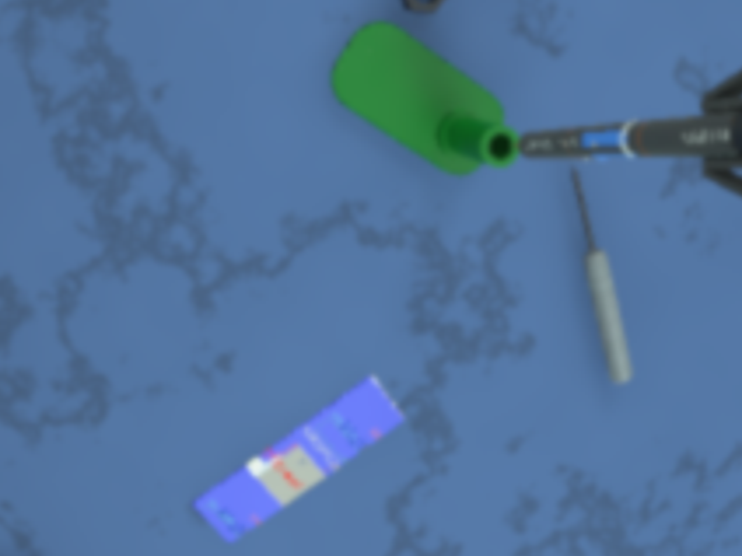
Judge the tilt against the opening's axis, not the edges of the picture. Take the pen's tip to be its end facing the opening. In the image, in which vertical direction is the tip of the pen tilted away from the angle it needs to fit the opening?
Down
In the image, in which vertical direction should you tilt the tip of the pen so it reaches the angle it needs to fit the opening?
Up
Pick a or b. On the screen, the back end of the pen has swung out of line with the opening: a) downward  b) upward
b
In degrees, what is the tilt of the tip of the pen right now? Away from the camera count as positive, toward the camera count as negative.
+6.3°
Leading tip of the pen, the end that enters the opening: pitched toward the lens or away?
Away
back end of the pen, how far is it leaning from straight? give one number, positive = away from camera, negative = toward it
-6.3°
